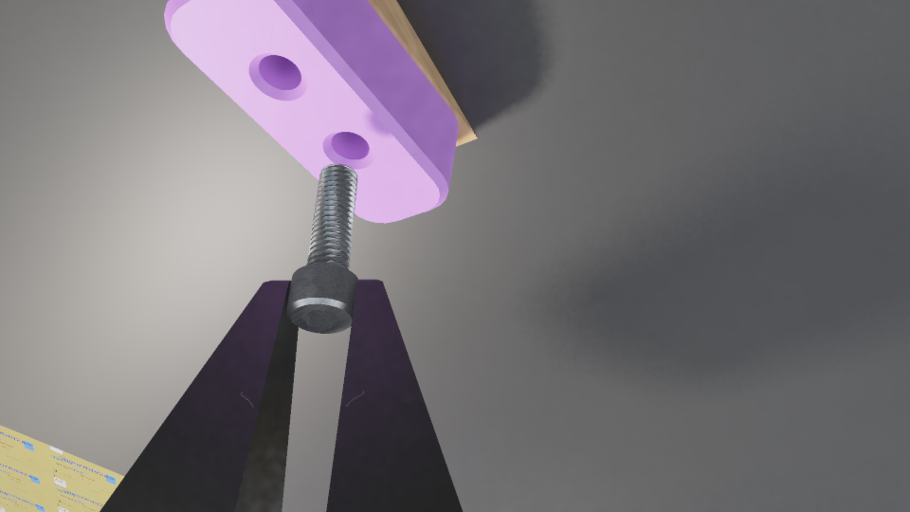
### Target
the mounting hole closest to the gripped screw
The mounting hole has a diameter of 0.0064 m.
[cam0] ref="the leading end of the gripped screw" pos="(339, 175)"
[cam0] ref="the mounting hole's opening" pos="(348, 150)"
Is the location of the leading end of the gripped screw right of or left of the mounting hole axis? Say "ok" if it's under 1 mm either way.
ok
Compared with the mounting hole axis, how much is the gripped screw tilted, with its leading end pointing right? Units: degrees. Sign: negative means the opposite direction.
-7
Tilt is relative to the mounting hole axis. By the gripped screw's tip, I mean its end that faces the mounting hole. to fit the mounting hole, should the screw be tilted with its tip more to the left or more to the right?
right
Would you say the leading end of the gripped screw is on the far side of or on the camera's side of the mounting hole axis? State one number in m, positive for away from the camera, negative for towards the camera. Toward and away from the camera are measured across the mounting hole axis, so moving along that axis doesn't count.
-0.002
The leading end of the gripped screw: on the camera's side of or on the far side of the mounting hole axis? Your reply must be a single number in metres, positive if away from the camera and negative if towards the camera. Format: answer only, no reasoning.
-0.002
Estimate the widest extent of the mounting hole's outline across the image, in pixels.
40 px
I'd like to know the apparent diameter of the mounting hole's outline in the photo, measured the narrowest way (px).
27 px
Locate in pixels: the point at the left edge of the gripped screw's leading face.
(320, 171)
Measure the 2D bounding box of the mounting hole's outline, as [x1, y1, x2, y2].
[329, 136, 368, 164]
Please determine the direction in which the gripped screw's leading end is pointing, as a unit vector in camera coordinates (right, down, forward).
[-0.01, -0.82, 0.57]
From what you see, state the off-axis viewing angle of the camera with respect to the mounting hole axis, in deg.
47°
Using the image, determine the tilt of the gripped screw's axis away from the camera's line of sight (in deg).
49°
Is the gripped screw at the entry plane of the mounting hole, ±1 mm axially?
No
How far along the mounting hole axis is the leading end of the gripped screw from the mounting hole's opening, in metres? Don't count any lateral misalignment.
0.007 m
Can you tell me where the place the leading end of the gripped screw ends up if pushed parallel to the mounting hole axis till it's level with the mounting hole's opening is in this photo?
(348, 143)
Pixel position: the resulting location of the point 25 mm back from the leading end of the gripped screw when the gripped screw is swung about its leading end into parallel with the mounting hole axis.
(297, 312)
